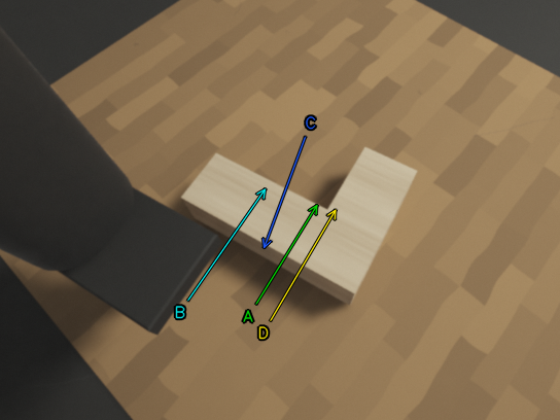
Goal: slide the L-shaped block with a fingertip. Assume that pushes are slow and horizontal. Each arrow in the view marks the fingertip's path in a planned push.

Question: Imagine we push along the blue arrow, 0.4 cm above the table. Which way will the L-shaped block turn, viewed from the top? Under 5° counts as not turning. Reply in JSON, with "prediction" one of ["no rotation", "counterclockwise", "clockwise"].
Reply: {"prediction": "counterclockwise"}
